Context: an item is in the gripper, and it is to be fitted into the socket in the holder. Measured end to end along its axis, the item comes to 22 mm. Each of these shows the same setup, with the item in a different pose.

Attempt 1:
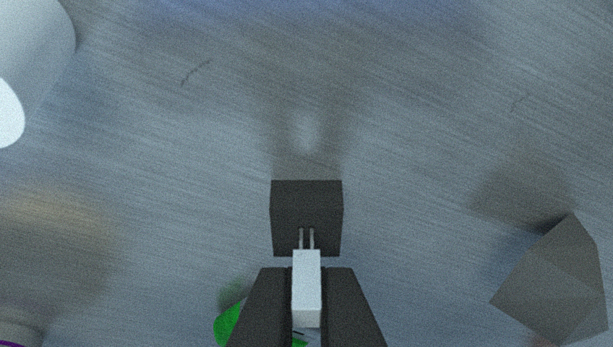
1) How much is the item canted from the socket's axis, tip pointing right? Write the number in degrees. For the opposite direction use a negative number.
0

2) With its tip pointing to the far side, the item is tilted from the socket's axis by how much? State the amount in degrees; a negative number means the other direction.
0

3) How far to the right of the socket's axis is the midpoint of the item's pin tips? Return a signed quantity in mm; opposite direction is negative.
0.0

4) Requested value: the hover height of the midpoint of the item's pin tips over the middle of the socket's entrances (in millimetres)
0.1

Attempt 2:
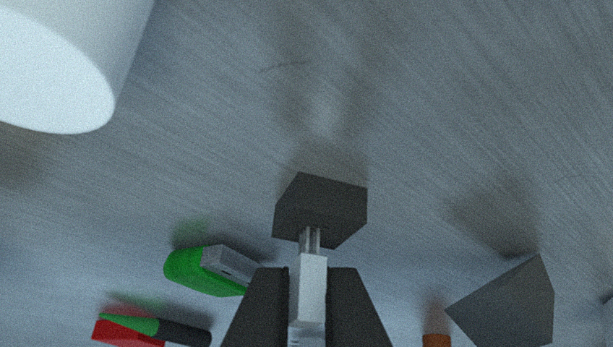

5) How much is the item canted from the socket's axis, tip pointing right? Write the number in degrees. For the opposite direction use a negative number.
-2

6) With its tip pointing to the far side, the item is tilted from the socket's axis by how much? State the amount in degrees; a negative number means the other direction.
-1

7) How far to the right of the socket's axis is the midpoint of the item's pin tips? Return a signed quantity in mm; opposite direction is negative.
-1.6

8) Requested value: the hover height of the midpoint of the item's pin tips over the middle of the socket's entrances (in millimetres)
0.2
